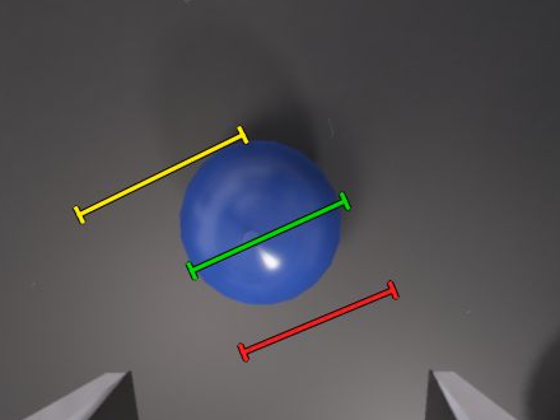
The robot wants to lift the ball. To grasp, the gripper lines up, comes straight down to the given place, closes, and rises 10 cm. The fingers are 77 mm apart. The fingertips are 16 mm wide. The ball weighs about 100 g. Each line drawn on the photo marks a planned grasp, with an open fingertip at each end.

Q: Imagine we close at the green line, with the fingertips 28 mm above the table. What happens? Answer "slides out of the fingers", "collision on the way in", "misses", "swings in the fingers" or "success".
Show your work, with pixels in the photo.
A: Open fingertips: (191, 270) and (345, 201)
Way in: clear.
The fingers overlap it by 41 mm from their tips.
Width at the pads: 69 mm
Once gripped, the pads press on it head-on.
Weight: about 100 g
Center of mass: (261, 225), 6 mm horizontally from the middle of where it's gripped
The pads can hold that.
Answer: success
